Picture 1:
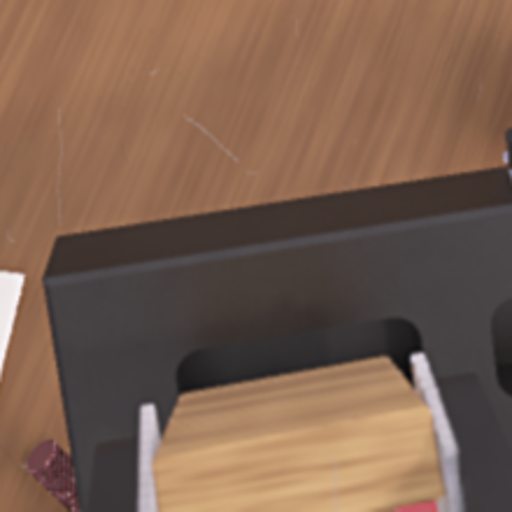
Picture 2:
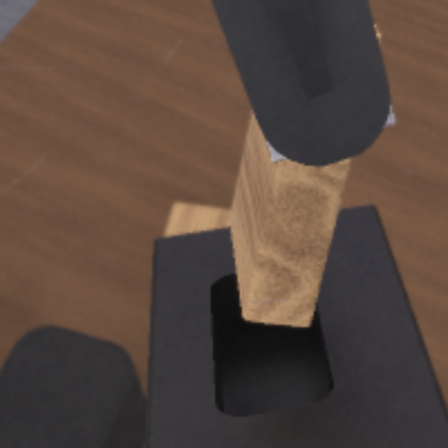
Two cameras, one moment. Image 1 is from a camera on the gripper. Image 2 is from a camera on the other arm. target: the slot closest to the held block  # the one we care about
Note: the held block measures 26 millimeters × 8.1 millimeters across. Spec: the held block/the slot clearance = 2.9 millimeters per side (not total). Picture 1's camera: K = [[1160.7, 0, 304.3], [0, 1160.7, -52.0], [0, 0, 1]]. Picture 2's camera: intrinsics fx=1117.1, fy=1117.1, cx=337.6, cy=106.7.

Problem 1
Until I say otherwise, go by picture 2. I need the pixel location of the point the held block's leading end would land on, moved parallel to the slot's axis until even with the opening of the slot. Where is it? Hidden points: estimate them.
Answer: (274, 321)

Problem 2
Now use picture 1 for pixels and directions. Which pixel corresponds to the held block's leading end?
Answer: (289, 409)

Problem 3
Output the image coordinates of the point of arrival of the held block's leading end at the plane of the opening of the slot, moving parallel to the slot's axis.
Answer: (284, 379)

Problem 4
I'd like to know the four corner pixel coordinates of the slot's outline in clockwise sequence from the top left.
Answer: (171, 353), (418, 313), (431, 414), (187, 456)

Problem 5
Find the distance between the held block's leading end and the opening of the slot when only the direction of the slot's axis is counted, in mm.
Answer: 7.9 mm

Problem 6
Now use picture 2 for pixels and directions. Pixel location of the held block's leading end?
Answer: (266, 269)

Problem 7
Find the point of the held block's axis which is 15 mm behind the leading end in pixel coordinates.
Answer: (290, 162)

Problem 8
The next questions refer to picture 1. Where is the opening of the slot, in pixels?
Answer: (303, 384)

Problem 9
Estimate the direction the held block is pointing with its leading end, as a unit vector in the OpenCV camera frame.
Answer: [-0.03, 0.22, 0.98]

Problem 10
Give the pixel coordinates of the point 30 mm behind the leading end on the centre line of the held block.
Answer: (296, 463)

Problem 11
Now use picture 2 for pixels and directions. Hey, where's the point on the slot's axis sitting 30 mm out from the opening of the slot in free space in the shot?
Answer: (233, 118)

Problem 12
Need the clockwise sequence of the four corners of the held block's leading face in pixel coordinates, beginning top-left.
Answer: (228, 218), (286, 225), (311, 329), (242, 321)

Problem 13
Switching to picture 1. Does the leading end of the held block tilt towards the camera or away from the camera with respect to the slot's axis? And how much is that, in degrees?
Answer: away, 19.0 deg

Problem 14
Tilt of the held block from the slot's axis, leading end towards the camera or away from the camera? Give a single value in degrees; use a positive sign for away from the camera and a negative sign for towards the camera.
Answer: 19.0

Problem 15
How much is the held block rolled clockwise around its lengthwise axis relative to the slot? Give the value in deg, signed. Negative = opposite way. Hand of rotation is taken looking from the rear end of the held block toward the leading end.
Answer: -1.2

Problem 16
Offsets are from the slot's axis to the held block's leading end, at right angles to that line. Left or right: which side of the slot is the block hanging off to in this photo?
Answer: left

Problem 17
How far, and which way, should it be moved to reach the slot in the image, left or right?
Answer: 2.2 mm right

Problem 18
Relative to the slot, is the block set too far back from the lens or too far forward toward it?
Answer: Too far forward toward the lens, 1.2 mm.

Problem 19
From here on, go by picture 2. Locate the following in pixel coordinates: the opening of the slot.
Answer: (267, 332)

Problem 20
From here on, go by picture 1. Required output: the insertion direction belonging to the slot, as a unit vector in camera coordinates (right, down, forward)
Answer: [-0.09, -0.11, 0.99]

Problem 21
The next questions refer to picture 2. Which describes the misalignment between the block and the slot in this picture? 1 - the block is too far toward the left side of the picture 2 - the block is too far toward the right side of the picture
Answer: 2

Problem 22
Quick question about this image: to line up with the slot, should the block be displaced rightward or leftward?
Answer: It should be displaced leftward.
